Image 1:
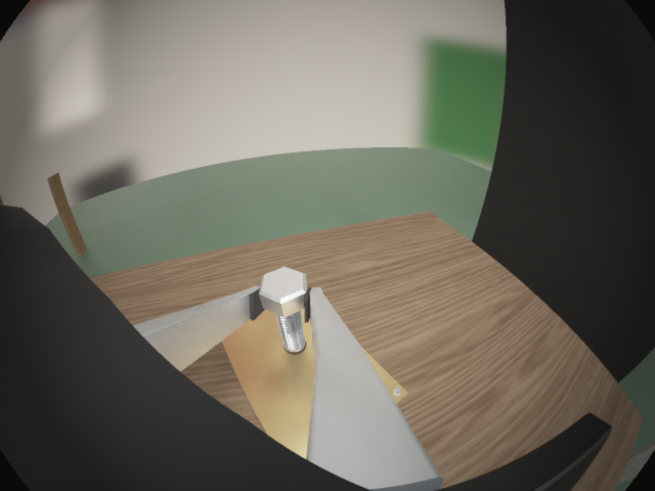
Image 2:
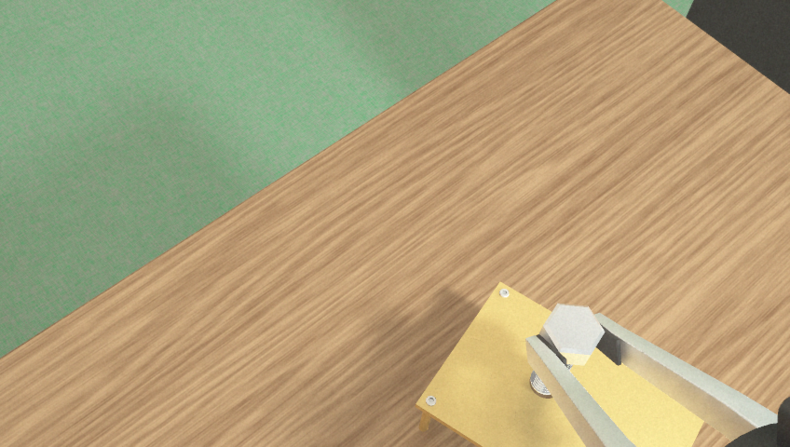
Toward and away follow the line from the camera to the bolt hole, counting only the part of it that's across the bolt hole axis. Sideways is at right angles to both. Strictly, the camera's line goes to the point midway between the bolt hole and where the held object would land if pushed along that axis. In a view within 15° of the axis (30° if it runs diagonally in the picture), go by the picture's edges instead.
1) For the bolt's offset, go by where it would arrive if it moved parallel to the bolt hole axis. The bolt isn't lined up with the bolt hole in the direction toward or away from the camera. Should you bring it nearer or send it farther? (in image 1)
Nearer
